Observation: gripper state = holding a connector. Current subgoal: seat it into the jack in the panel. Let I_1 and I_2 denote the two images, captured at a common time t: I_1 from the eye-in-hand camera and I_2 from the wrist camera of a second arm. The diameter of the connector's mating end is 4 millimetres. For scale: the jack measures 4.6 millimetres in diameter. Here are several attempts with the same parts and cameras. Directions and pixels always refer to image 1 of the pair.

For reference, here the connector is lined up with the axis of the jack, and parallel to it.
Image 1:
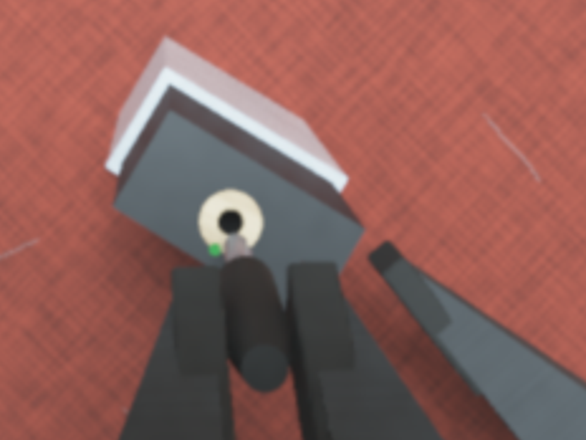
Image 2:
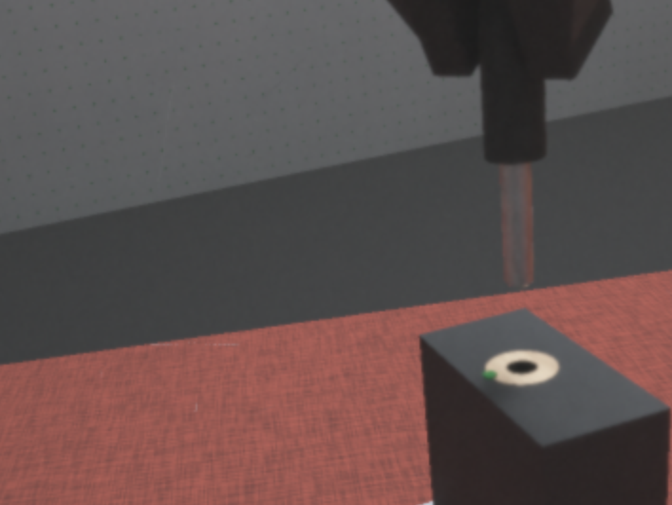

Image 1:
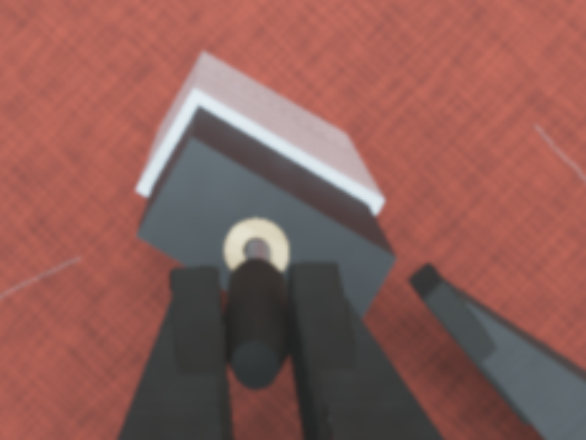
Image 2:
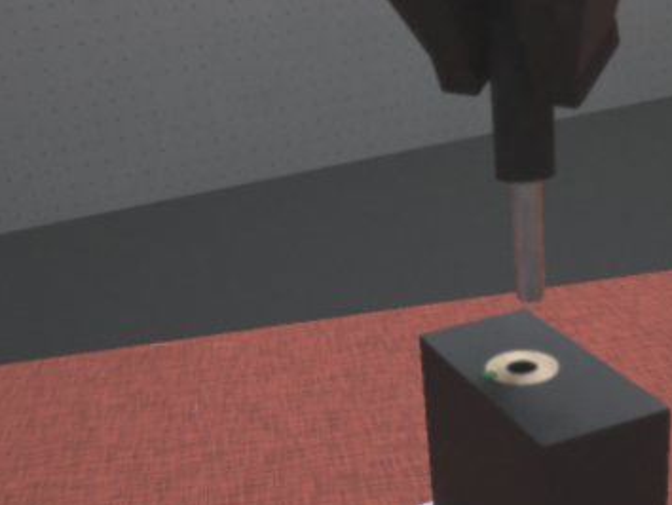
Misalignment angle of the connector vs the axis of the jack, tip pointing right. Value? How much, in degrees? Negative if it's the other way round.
2

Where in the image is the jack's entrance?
(256, 251)
